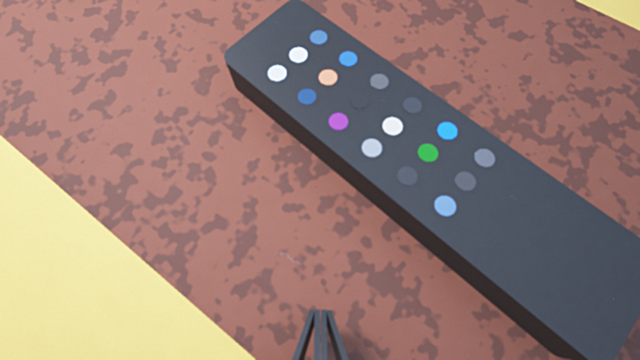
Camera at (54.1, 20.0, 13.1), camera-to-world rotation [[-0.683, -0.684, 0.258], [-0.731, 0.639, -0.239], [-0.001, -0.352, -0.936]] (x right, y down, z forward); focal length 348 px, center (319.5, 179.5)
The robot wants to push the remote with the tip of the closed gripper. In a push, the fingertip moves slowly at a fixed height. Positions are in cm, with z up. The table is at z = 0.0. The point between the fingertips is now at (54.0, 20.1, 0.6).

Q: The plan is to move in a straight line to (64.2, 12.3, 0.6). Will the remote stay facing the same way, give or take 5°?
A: No.
